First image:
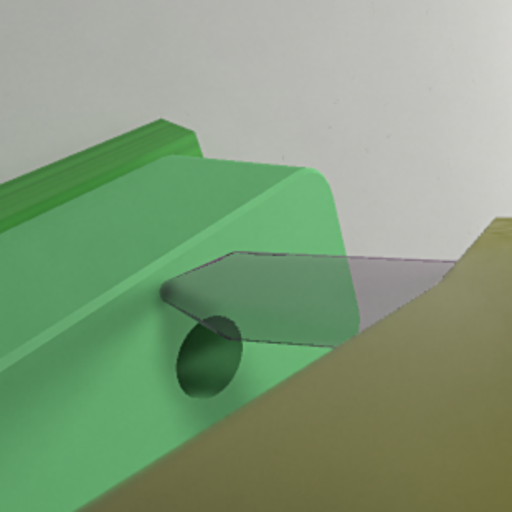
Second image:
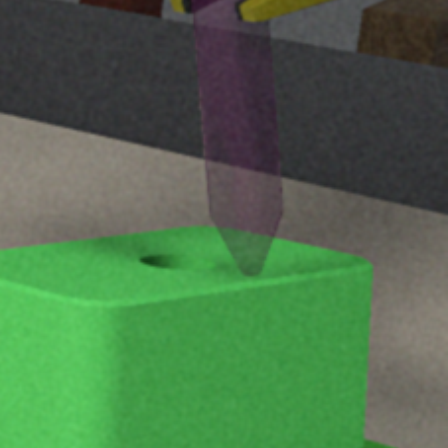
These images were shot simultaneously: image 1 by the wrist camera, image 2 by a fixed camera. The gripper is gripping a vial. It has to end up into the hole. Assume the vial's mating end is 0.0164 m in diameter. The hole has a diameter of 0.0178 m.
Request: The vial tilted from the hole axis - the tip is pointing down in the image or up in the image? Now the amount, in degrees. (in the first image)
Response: 7° down
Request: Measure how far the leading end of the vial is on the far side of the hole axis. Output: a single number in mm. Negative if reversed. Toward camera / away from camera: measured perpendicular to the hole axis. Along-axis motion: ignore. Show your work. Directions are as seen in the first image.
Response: The first image: tip at (167,291), hole at (211,357)
The second image: tip at (251,273), hole at (177,262)
Let g be the gap along the axis, d the offset away from the first image's camera, and s the offset downward in the first image
s ≈ -10.7 mm
In the first image it looks -11.1 mm out along the axis: 0.74 g + 0.68 d + 0.03 s = -11.1
In the second image it looks 16.5 mm across the axis (right is positive): -1.0 d - 0.02 s = 16.5
Solving: g = 0.4 mm, d = -16.3 mm
Answer: -16.3
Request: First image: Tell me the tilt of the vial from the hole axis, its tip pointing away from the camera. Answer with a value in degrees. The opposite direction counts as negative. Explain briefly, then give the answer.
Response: Tip at (167,291)
30 mm back along its center line: (313,300)
If it were straight, that would be at (297,317)
The difference has a component of 12.8 px farther from the camera
At about 3.52 px/mm, that's 12.8 / 3.52 = 3.6 mm
Its back end leans asin(3.6 / 30) = 7° that way, so its tip points closer to the camera
Answer: -7
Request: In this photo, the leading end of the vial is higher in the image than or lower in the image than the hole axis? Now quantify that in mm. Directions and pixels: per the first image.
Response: 10.7 mm higher
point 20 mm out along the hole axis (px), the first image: (288,376)
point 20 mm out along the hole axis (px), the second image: (181,179)
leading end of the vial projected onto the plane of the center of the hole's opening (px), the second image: (251,275)
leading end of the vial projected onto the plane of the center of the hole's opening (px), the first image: (165,290)
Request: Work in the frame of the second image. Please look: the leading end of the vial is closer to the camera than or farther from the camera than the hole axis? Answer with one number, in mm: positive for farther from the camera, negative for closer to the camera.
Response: -10.2
